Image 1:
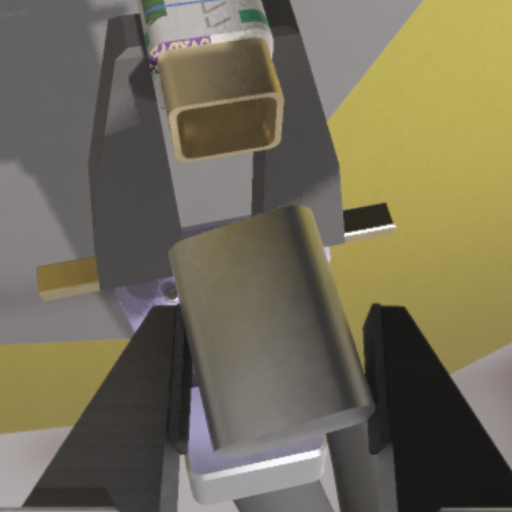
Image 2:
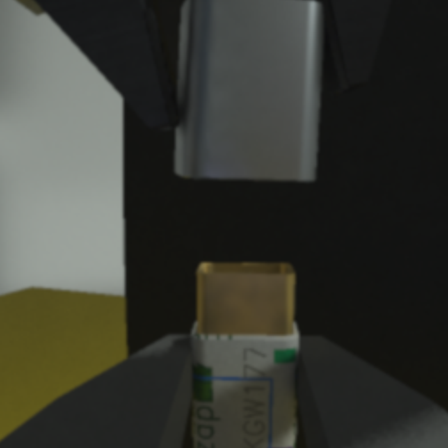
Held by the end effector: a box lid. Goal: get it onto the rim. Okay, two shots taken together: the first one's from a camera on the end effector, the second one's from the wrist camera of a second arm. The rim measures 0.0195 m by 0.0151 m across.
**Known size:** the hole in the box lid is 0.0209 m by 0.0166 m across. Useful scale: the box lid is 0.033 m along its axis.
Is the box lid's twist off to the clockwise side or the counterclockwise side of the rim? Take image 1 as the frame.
counterclockwise
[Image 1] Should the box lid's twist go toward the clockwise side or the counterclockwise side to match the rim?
clockwise
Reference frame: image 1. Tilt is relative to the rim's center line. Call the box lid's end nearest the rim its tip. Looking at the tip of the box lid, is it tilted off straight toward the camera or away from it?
Toward
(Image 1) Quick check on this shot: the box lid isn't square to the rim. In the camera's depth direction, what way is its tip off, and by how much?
Toward the camera, 3°
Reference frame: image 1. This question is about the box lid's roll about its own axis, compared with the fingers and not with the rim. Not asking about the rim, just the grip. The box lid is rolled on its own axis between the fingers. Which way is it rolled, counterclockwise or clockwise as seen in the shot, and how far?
Counterclockwise, 9°
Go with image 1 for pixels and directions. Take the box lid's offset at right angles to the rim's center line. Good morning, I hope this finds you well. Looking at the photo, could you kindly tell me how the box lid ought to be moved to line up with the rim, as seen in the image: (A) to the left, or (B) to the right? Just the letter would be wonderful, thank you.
B
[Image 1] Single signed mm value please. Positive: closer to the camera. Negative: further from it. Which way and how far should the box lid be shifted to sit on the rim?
8
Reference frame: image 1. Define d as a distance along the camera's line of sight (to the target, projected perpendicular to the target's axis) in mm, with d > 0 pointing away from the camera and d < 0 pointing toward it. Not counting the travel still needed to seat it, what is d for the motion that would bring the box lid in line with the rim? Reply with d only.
-8
